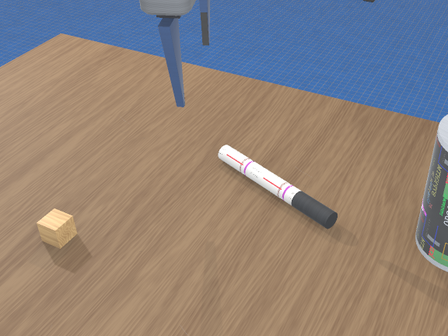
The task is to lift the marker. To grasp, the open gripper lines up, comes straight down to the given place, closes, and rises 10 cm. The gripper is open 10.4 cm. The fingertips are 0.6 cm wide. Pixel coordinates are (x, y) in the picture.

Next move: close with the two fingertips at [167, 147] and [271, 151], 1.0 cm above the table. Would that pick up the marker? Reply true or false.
false
